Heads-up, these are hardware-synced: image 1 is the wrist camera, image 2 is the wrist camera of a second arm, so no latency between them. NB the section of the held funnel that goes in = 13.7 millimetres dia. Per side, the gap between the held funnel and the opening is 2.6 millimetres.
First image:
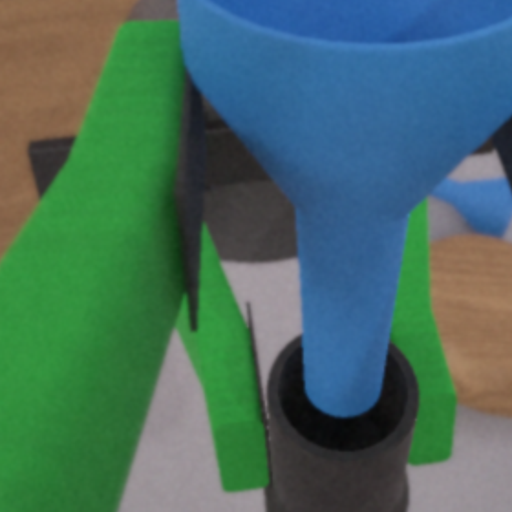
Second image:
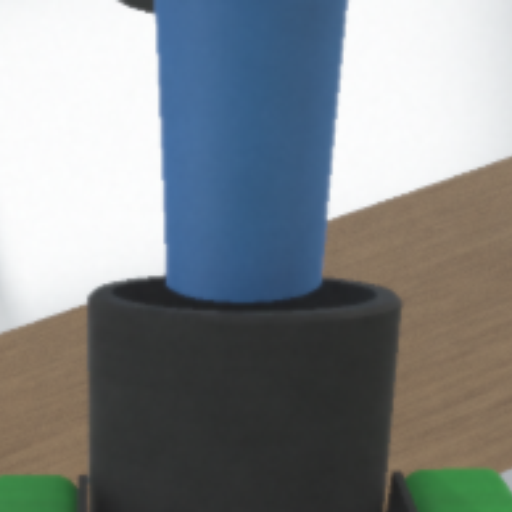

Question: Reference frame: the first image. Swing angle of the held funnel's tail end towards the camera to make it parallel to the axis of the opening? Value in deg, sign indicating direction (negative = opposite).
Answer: 7.5
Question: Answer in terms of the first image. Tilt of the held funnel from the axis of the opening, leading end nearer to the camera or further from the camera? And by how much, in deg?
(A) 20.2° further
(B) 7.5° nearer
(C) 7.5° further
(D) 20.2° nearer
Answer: B
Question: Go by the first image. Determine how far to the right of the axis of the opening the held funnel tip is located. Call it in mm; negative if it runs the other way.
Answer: 0.0
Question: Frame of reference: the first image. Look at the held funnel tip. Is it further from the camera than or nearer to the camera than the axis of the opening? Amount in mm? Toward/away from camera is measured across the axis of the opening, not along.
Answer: 0.4 mm further
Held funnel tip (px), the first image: (342, 383)
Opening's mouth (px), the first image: (342, 388)
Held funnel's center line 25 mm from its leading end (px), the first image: (349, 265)
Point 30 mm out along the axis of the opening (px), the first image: (350, 268)
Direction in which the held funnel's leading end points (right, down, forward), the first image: [0.02, 0.78, 0.63]
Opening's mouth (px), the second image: (243, 291)
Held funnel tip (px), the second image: (243, 280)
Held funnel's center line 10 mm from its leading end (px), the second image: (247, 129)
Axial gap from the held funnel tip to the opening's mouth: 0.8 mm
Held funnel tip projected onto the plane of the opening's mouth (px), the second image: (242, 292)
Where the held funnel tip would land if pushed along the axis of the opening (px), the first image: (342, 386)
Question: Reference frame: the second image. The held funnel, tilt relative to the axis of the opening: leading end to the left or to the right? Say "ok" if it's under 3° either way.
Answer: ok
